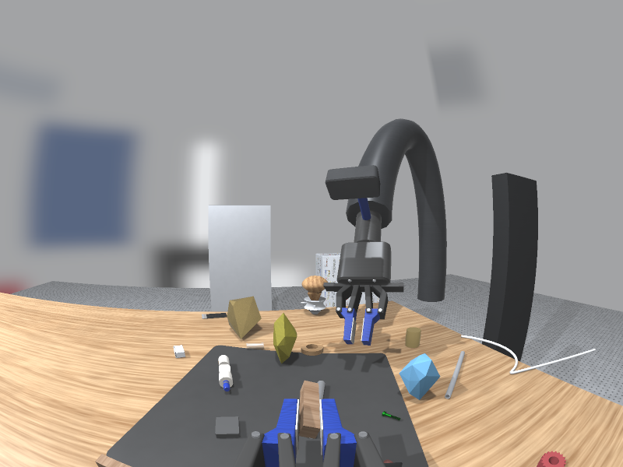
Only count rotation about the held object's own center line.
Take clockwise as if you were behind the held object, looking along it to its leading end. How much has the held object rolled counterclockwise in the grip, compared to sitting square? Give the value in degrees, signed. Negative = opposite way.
-17
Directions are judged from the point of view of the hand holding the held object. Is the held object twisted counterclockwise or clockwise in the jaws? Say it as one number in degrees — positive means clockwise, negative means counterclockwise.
17
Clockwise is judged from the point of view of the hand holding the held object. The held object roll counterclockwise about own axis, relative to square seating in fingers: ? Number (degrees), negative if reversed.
-17
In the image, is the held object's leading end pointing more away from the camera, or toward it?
away
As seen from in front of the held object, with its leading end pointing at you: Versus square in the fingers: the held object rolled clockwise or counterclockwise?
counterclockwise
